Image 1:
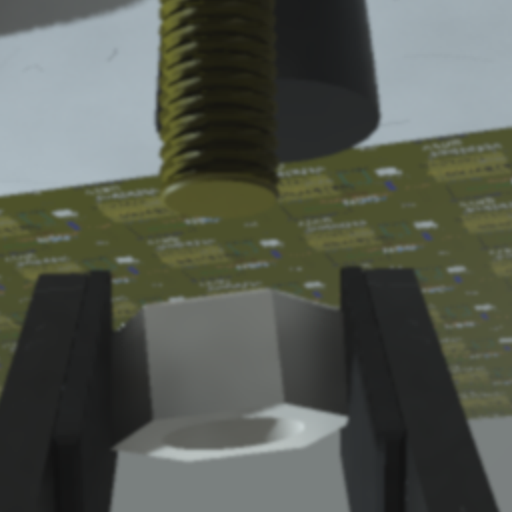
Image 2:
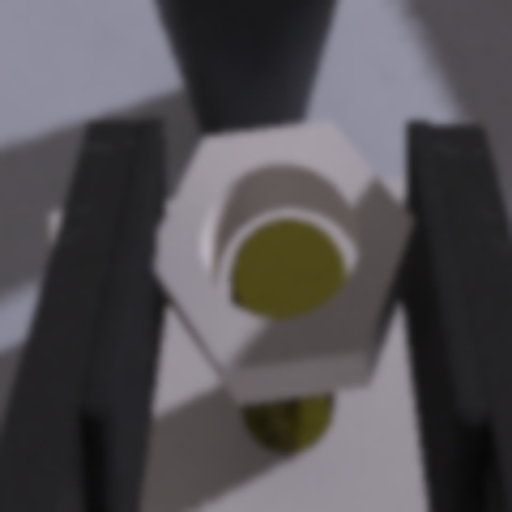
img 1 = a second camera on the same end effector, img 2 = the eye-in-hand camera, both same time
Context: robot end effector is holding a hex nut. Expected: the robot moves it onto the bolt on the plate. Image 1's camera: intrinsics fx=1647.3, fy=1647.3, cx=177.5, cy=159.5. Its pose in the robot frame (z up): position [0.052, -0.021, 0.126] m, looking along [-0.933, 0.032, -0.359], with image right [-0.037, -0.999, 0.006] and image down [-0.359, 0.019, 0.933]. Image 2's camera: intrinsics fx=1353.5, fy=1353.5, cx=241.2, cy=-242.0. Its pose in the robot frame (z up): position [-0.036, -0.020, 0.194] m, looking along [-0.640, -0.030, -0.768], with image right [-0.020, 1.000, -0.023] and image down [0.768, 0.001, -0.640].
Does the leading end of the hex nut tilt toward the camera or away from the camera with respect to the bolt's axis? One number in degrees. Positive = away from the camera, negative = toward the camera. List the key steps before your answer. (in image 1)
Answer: Leading end at [221, 323]
10 mm back along its center line: [235, 454]
If it were straight, that would be at [223, 455]
The difference has a component of 0.1 px toward the camera
At about 2.6 px/mm, that's 0.1 / 2.6 = 0.0 mm
Its back end leans asin(0.0 / 10) = 0° that way
=> 0

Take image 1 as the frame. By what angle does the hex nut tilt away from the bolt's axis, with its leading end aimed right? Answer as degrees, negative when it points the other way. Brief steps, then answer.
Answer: Leading end at [221, 323]
10 mm back along its center line: [235, 454]
If it were straight, that would be at [223, 455]
The difference has a component of 11.6 px right
At about 13.57 px/mm, that's 11.6 / 13.57 = 0.9 mm
Its back end leans asin(0.9 / 10) = 5° that way, so its leading end points left
=> -5

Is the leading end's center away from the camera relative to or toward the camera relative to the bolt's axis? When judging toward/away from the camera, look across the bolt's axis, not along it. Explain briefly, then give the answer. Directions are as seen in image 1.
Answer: Image 1: leading end at [221, 323], bolt at [219, 200]
Image 2: leading end at [289, 280], bolt at [288, 274]
Let g be the gap along the axis, d the offset away from image 1's camera, and s the offset to the right in image 1
s ≈ 0.0 mm
In image 1 it looks 9.4 mm out along the axis: 0.94 g + 0.34 d = 9.4
In image 2 it looks -0.5 mm out along the axis: 0.32 g + 0.95 d - 0.01 s = -0.5
Solving: g = 11.6 mm, d = -4.4 mm
=> toward

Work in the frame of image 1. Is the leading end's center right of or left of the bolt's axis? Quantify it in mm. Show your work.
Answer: Leading end at [221, 323], bolt at [219, 200]
Gap along the axis ≈ 11.5 mm
Pushed straight on, it lands at [219, 181]
Its miss has a component of 0.5 px left
Scale that way ≈ 12.55 px/mm
Offset = 0.5 / 12.55 = 0.0 mm
=> 0.0 mm
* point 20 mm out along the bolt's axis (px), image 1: [223, 446]
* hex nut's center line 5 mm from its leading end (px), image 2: [284, 256]
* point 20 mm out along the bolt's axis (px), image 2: [290, 175]
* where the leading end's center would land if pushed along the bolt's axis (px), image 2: [289, 330]

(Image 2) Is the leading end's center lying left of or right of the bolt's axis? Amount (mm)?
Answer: right, 0.1 mm
